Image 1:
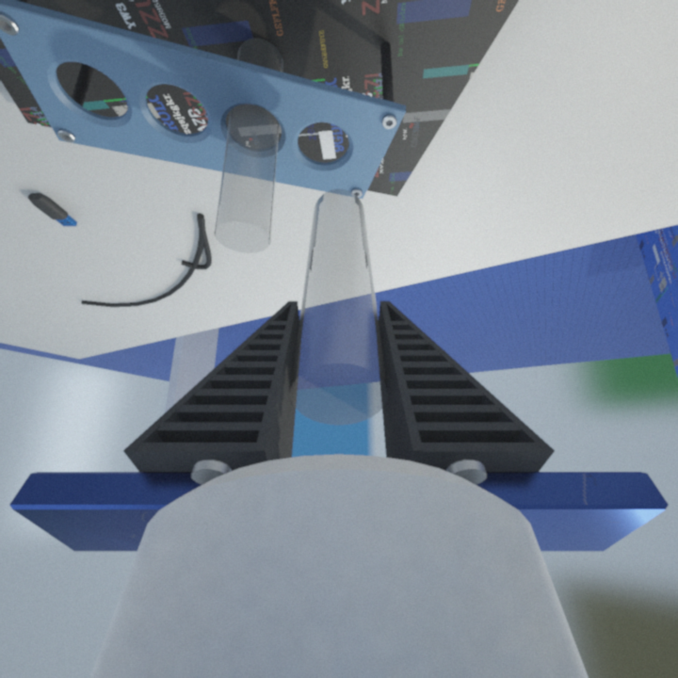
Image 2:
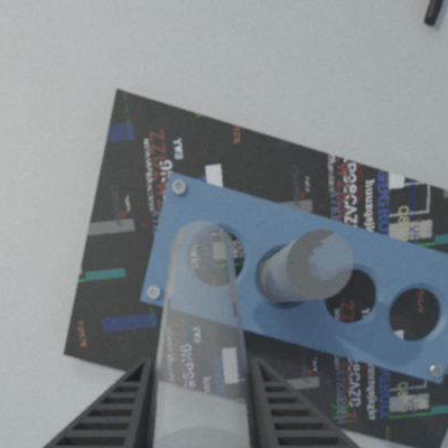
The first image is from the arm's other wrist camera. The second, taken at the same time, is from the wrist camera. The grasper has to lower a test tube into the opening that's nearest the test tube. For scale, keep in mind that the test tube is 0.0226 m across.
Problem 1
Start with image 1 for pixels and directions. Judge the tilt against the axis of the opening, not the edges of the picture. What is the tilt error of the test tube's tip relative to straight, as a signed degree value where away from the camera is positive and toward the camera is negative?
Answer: +30°

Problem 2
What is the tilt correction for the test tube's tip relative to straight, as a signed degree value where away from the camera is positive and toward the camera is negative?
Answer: -30°

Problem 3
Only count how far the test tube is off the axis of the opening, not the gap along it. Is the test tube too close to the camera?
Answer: Yes.

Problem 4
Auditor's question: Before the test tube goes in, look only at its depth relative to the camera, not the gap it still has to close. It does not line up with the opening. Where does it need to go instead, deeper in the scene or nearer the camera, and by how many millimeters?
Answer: Deeper in the scene, 2.3 mm

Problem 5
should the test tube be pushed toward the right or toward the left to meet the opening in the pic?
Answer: toward the left

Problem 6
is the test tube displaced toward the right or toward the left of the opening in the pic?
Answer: toward the right
